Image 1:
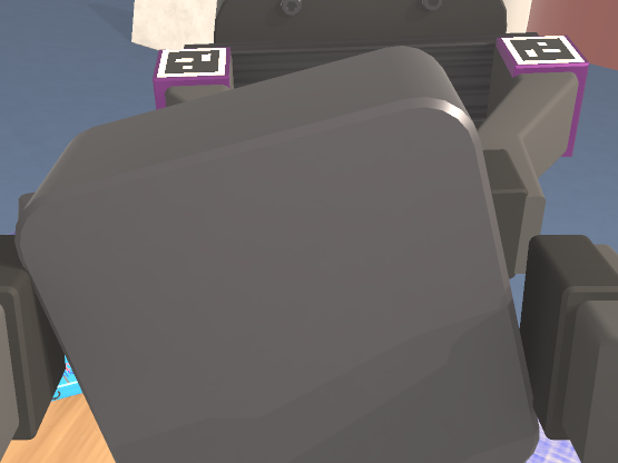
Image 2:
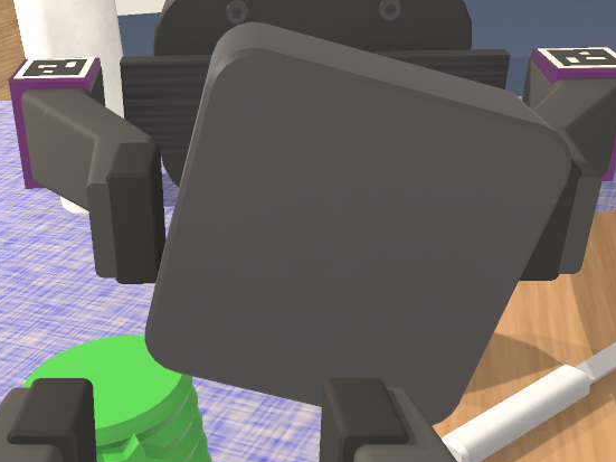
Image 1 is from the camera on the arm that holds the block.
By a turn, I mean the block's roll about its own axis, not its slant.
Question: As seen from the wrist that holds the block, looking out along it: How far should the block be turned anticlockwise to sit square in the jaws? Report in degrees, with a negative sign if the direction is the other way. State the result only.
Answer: -16

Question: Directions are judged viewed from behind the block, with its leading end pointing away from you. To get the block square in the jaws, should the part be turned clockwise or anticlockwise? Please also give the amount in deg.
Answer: 16° clockwise
